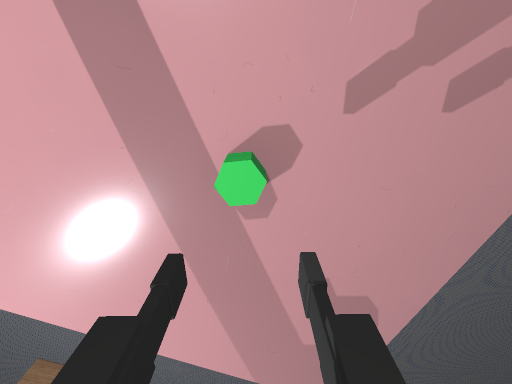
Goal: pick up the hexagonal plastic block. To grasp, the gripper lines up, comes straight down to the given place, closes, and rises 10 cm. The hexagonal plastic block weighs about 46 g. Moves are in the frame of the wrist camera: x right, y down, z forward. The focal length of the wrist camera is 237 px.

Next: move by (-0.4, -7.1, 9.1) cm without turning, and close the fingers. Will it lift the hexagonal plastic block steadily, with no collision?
Yes.

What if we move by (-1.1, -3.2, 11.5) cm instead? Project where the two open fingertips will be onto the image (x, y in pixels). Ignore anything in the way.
(207, 204) and (269, 203)

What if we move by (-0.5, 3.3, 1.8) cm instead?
(186, 310) and (287, 309)

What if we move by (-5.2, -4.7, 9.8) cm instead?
(162, 190) and (228, 189)

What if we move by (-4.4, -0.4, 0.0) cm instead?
(111, 261) and (223, 260)
